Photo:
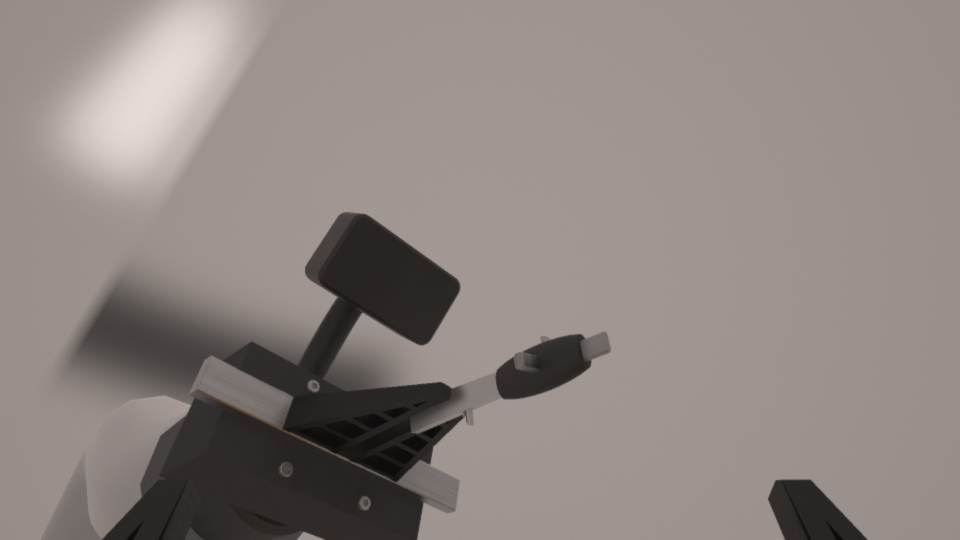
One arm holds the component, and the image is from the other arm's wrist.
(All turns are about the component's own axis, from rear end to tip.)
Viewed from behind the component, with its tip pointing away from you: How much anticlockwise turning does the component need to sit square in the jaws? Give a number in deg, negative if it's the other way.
18
